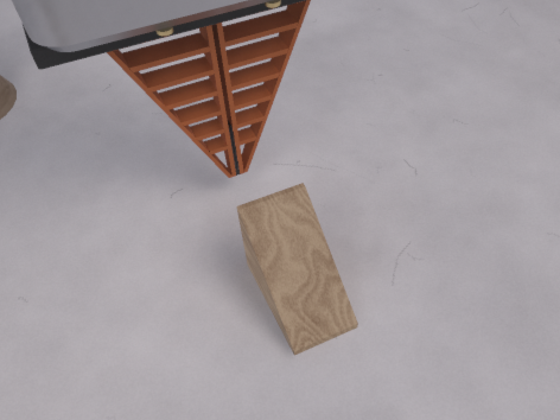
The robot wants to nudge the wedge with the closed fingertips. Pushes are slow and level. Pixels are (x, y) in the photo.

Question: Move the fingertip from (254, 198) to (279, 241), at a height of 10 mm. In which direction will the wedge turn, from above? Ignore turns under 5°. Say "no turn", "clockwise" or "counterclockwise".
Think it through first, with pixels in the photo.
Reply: In the photo, it goes mostly down.
The center of mass is at (291, 264).
The push's line passes through the center of mass.
Pushing down, through the center of mass, slides it with almost no turn.
Answer: no turn
